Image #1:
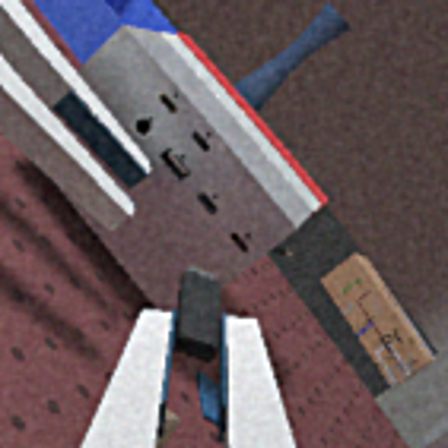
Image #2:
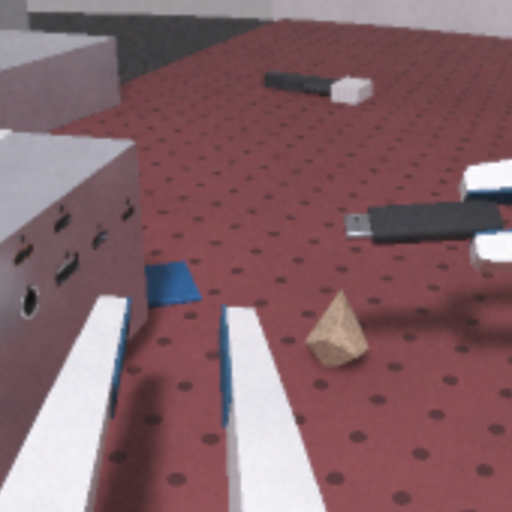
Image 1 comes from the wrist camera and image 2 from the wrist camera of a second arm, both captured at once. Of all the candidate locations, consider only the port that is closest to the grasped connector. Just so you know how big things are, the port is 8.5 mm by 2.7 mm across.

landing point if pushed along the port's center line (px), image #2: [126, 201]
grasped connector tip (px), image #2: [345, 227]
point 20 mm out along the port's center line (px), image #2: [189, 221]
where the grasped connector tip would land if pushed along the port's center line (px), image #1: [247, 235]
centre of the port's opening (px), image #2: [128, 213]
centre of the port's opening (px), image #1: [239, 242]
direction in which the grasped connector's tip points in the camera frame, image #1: [0.11, -0.35, 0.93]
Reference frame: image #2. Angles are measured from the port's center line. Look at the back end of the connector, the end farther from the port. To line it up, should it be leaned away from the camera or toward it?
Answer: Toward it
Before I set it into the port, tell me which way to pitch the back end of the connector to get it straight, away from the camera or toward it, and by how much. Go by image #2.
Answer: Toward the camera by 15°
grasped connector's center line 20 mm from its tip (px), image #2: [416, 223]
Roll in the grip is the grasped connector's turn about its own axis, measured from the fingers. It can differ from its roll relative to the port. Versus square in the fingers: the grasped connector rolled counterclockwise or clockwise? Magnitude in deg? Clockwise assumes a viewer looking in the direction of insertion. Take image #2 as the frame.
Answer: Hard to tell from this view: probably between 22° clockwise and 12° counterclockwise. A closer look or another angle would help.
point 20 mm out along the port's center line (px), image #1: [227, 252]
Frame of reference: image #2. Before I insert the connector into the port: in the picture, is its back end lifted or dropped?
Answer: Lifted
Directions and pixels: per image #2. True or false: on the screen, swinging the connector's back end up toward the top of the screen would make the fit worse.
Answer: True
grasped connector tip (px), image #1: [200, 273]
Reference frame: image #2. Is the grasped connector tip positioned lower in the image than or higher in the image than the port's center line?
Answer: higher
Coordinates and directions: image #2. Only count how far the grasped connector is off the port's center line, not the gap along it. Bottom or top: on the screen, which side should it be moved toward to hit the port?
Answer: bottom
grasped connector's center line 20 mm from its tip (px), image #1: [199, 304]
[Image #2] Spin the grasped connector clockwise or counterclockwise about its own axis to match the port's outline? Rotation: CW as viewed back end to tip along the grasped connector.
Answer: clockwise
